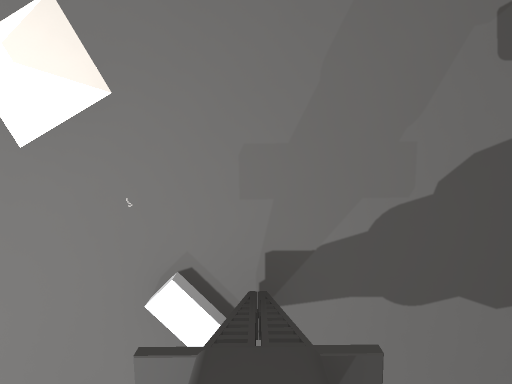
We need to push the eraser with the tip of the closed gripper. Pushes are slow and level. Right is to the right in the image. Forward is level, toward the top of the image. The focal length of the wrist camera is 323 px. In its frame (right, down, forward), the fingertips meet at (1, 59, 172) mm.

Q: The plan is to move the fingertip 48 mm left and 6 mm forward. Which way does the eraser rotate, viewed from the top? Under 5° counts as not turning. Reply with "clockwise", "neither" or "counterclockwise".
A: counterclockwise
